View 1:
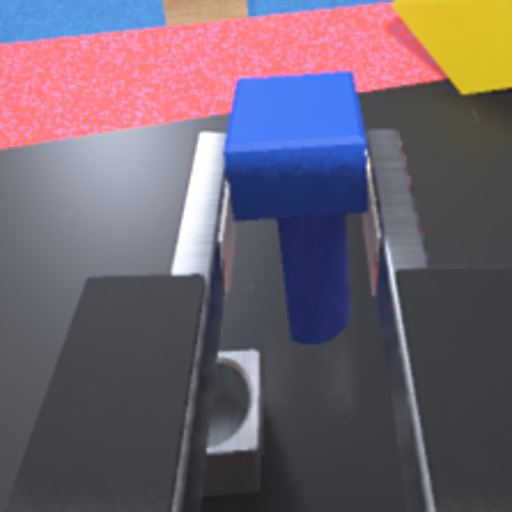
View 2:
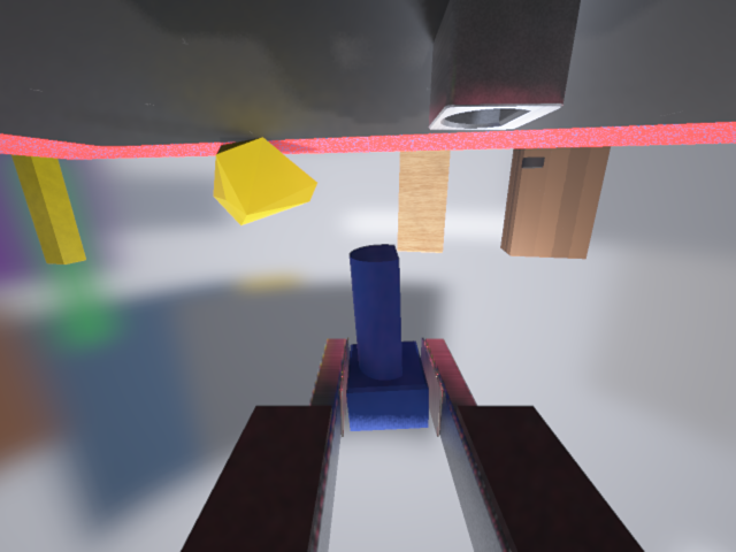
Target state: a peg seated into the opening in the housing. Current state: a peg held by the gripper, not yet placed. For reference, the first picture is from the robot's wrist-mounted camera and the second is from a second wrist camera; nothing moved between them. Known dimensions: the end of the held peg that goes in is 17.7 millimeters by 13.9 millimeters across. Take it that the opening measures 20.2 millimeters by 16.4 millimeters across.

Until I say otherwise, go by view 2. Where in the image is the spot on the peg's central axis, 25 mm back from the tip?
(383, 327)
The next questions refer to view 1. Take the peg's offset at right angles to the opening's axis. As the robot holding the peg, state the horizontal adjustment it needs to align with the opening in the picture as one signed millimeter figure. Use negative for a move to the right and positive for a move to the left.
+26.1 mm
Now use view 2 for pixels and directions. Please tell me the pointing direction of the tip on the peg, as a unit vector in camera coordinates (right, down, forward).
[-0.06, -0.93, -0.36]
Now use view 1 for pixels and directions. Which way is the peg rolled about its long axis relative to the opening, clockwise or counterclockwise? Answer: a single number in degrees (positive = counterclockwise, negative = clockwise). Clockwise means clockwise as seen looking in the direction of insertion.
-2
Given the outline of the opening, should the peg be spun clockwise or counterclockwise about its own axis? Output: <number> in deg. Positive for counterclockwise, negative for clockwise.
2
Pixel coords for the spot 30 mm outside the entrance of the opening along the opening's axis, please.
(199, 326)
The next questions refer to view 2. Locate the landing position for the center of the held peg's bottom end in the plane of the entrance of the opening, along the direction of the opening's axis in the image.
(381, 120)
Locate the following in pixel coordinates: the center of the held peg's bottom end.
(379, 252)
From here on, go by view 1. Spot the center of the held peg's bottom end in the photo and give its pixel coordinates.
(312, 309)
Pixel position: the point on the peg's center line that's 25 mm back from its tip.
(305, 227)
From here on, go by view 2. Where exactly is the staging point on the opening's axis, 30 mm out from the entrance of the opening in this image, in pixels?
(473, 238)
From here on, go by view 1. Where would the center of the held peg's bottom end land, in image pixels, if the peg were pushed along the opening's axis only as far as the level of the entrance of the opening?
(312, 392)
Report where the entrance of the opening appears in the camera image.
(210, 399)
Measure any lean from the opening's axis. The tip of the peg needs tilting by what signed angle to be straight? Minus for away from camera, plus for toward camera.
-5°
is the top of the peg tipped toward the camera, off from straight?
no
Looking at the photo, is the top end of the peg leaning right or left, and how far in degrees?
Left, 3°
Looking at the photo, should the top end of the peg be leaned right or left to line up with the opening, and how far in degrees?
Right, 3°
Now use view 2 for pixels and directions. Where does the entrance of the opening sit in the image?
(485, 119)
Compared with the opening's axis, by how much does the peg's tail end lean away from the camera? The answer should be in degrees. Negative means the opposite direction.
5
